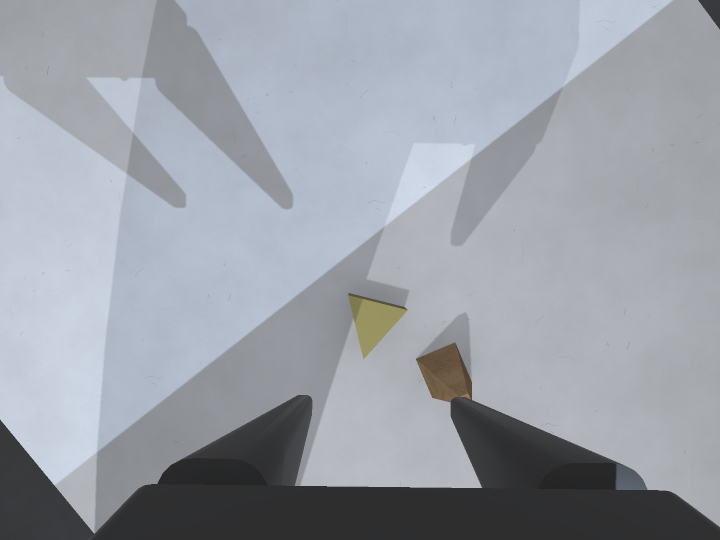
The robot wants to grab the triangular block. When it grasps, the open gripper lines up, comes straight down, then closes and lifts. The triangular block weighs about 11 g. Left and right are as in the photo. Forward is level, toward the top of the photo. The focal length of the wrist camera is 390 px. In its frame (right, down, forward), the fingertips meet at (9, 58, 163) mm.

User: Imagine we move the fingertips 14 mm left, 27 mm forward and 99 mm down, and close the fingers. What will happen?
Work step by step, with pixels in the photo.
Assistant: Open fingertips: (308, 309) and (395, 310)
Their height above the table: 5 mm
Way in: a finger hits the triangular block at (398, 320).
Answer: A finger hits the triangular block on the way in.
